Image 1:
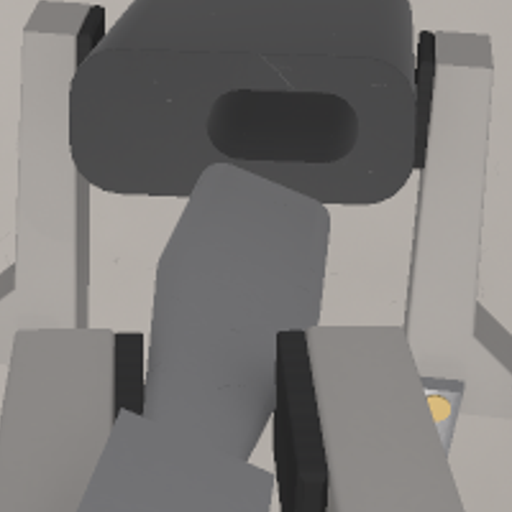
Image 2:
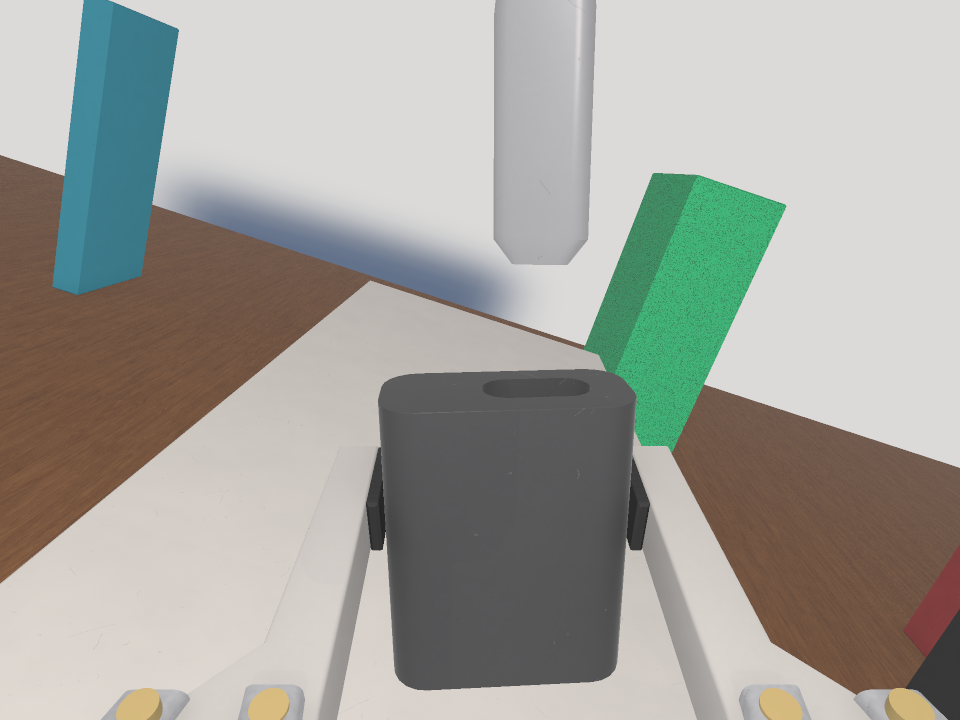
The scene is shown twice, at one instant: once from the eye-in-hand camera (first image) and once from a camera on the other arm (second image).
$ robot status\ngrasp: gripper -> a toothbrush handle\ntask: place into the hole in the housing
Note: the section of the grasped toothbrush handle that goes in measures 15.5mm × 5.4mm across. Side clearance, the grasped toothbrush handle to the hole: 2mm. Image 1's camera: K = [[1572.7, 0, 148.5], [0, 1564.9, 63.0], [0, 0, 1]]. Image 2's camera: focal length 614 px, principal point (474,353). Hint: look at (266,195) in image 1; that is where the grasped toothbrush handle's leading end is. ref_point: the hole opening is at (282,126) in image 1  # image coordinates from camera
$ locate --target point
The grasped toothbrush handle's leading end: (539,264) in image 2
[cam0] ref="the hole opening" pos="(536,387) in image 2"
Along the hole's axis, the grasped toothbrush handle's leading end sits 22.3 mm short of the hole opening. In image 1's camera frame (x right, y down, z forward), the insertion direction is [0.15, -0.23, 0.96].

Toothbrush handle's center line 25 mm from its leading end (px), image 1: (249,255)
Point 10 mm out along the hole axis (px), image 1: (276,148)
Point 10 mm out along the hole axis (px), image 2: (537,333)
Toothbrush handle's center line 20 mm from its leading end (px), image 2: (541,135)
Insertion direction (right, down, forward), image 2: [0.01, 0.95, 0.30]
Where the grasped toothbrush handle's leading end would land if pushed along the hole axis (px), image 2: (536,391)
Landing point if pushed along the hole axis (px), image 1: (280,140)
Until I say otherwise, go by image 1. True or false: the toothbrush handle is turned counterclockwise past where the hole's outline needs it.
False
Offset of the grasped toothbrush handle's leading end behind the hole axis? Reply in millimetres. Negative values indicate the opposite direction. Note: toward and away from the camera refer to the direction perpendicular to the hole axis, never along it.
1.9
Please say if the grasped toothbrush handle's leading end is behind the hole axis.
Yes
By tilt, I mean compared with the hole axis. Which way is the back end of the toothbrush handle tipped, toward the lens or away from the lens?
Toward the lens
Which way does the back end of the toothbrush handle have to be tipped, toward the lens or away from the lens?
Away from the lens
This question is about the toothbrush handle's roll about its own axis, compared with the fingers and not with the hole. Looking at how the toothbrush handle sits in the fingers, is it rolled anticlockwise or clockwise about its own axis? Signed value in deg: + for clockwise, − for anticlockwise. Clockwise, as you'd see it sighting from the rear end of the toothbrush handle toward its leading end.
22
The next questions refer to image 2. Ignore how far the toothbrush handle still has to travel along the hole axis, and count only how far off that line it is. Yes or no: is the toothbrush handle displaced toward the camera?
Yes
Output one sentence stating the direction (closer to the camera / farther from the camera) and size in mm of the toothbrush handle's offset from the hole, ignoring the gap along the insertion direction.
The toothbrush handle is 1.9 mm closer to the camera.
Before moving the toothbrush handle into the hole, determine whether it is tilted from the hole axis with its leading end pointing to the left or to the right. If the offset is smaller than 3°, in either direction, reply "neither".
neither
